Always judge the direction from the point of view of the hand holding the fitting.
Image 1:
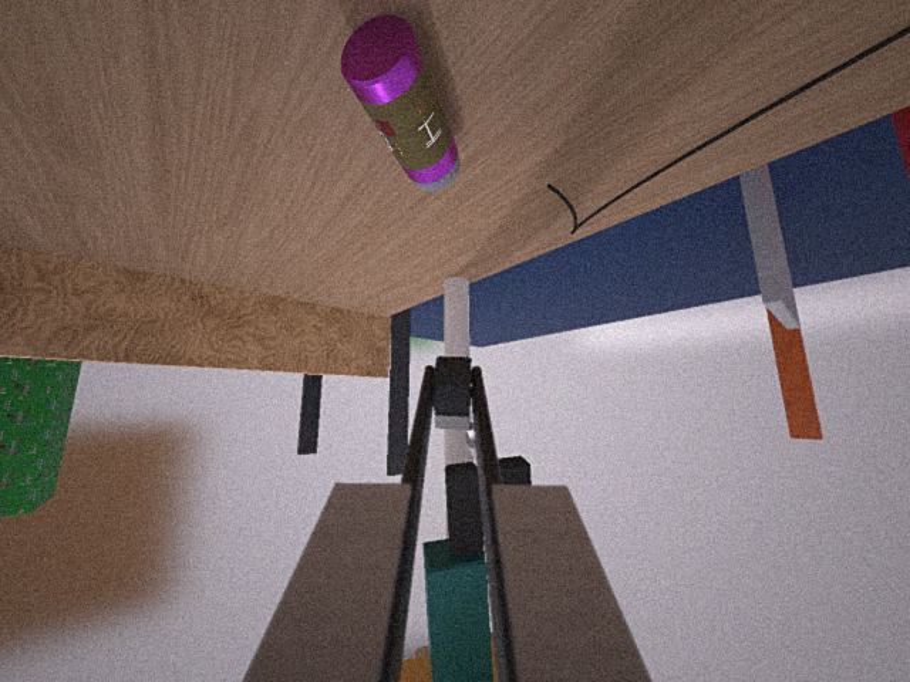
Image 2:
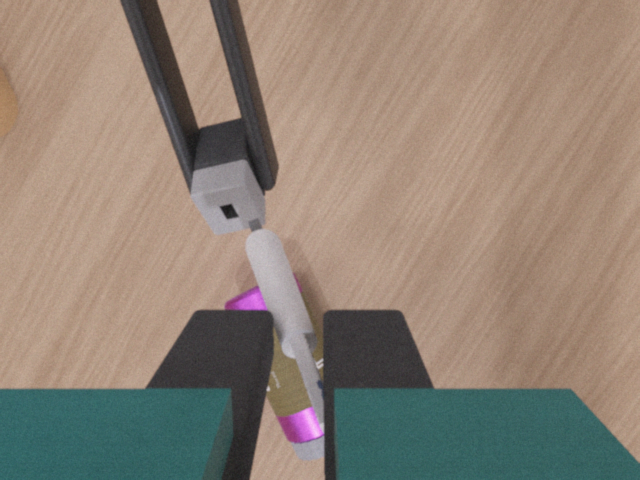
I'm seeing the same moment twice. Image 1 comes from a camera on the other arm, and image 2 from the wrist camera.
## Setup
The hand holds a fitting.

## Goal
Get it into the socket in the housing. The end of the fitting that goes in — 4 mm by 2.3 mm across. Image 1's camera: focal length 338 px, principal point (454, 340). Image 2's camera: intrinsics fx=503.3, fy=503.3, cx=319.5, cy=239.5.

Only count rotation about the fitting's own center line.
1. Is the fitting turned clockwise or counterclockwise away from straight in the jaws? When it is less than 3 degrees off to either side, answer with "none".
counterclockwise
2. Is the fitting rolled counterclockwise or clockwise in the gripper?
counterclockwise
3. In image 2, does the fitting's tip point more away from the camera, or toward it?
away
